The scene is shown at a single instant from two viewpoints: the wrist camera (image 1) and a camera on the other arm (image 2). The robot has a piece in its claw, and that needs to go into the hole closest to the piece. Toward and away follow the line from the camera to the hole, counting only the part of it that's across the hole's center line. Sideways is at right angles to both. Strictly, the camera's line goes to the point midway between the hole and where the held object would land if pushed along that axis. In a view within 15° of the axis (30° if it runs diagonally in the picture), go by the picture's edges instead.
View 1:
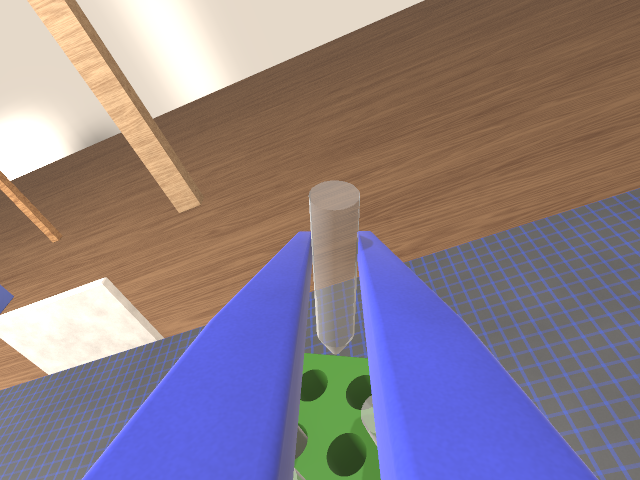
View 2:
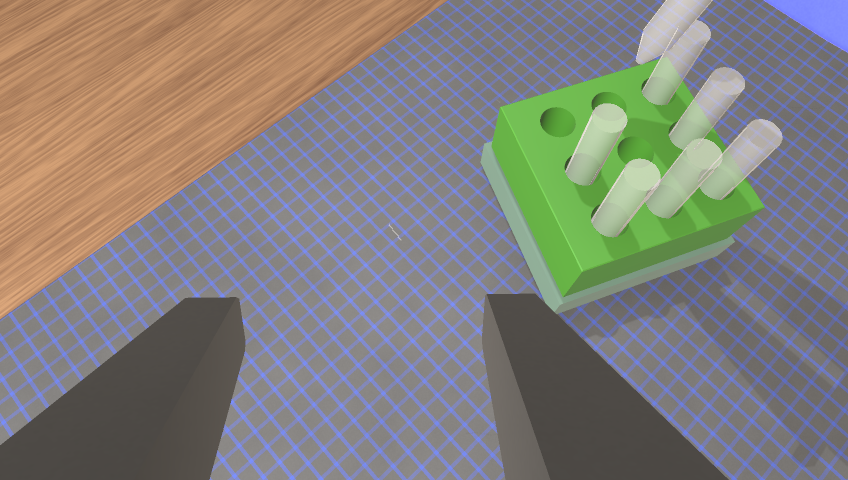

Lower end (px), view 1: [335, 350]
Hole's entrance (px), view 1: [363, 391]
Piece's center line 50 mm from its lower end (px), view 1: [335, 270]
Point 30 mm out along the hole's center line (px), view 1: [343, 356]
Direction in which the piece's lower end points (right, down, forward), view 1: [0.03, 0.75, 0.66]
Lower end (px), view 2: [639, 61]
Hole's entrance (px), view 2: [609, 106]
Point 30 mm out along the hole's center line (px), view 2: [627, 70]
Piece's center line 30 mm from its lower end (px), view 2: [680, 10]
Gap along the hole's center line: 3.99 cm
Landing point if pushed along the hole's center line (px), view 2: [613, 111]
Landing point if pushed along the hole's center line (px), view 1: [363, 398]
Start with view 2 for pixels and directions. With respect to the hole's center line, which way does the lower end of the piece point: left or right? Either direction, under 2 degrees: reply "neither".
Left
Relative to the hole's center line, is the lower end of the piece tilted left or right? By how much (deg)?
Left, 11 degrees
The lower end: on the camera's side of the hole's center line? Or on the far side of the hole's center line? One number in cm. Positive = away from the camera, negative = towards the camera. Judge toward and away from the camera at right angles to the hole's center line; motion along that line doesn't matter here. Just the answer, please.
-0.17
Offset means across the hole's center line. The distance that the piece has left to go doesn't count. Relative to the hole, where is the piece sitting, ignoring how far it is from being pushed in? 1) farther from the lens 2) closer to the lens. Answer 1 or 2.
2
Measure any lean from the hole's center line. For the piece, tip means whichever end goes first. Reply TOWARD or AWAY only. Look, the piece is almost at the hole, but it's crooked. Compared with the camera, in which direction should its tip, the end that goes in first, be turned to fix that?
AWAY
